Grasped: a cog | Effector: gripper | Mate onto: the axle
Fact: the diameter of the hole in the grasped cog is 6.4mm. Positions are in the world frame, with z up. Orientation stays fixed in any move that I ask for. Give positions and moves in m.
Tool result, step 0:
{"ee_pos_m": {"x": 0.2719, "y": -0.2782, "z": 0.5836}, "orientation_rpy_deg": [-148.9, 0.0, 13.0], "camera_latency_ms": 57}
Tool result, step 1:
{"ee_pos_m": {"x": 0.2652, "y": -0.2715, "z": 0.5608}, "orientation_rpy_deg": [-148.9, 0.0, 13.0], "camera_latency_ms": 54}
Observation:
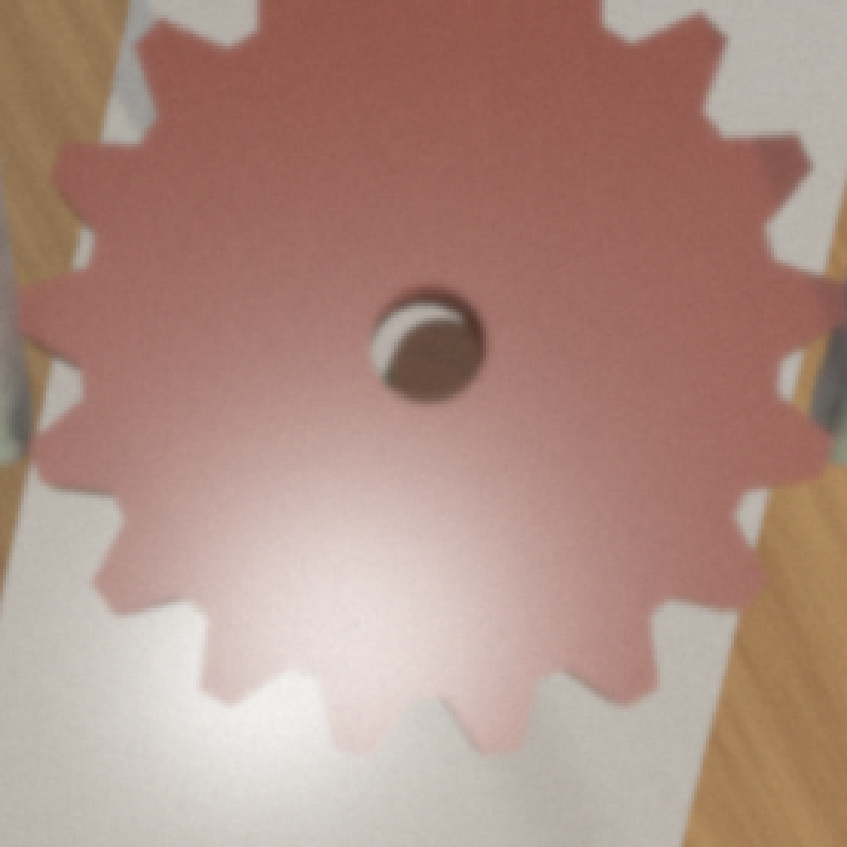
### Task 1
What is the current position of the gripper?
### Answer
{"x": 0.2652, "y": -0.2715, "z": 0.5608}
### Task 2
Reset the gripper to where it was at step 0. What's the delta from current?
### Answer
{"x": 0.0067, "y": -0.0067, "z": 0.0228}
